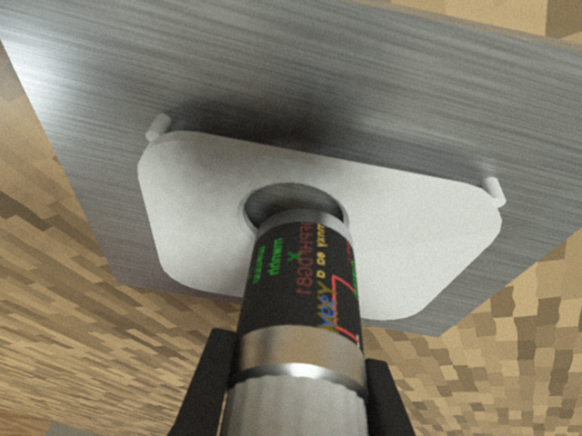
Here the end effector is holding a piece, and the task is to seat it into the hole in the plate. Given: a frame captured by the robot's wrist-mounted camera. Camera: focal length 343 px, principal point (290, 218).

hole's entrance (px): (292, 223)
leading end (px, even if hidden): (303, 242)
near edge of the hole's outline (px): (295, 187)
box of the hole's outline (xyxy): [241, 186, 343, 252]
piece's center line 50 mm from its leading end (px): (296, 379)
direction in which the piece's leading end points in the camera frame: [0.07, -0.66, 0.75]
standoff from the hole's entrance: 4.3 mm
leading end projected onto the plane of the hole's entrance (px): (304, 232)

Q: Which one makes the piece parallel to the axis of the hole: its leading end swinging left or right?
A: right

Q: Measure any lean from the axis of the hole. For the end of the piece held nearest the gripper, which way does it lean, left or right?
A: right

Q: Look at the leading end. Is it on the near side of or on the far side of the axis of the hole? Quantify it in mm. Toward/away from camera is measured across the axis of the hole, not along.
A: far side, 4.7 mm

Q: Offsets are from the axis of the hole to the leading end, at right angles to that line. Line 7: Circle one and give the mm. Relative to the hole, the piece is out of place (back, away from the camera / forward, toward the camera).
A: Back, away from the camera, 4.7 mm

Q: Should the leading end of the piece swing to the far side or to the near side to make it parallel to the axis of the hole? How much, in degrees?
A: near side, 8°

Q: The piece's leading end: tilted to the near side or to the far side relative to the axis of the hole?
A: far side
